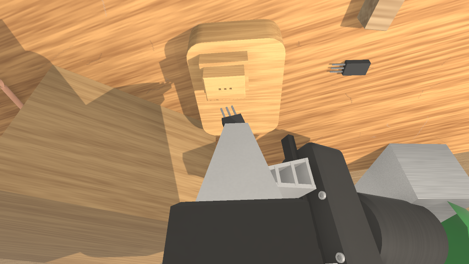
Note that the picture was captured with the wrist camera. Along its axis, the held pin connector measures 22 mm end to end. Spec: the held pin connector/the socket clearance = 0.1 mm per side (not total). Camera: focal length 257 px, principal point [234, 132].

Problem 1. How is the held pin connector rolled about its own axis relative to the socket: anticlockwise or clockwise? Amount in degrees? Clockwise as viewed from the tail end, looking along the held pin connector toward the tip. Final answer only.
clockwise, 2 degrees
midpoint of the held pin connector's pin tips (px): [226, 107]
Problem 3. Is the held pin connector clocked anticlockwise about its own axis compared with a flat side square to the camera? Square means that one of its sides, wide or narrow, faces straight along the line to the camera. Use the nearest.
no
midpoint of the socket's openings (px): [225, 89]
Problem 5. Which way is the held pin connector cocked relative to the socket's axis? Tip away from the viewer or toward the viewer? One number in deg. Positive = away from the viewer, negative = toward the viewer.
+4
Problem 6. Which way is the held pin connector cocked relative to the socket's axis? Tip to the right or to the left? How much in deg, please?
left, 16 degrees
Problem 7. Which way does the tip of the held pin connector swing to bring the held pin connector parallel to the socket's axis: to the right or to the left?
right
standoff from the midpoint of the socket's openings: 9 mm
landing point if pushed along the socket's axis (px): [226, 93]
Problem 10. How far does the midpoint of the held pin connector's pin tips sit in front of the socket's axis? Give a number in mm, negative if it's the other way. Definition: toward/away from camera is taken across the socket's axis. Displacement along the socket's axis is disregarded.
-3
